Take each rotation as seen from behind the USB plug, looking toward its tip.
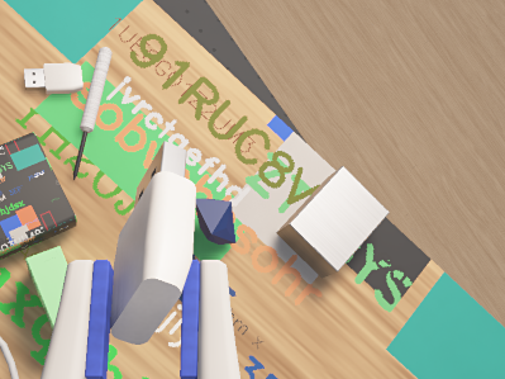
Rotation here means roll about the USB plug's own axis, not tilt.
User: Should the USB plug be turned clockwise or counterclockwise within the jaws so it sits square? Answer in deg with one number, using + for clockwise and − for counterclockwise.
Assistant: -29
